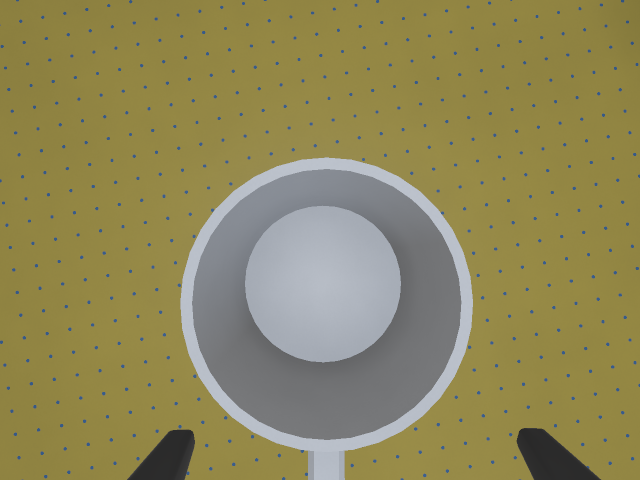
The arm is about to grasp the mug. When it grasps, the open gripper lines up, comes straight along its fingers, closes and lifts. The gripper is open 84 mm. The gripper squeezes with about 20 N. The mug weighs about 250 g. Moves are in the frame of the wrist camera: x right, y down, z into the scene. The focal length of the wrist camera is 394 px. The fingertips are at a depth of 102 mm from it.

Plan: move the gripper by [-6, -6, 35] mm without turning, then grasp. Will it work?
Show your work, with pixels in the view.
Open fingertips: [208, 368] and [448, 368]
Their height above the table: 68 mm
Way in: clear.
The fingers overlap it by 25 mm from their tips.
Width at the pads: 67 mm
Once gripped, the pads press on it head-on.
Weight: about 250 g
Center of mass: [324, 302]
The pads can hold that.
Answer: Yes

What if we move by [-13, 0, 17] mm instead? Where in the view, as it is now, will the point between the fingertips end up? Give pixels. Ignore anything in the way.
[308, 409]

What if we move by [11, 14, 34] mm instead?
[378, 427]

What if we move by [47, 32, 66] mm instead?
[451, 435]

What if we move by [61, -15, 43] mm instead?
[510, 337]

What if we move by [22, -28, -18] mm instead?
[466, 348]
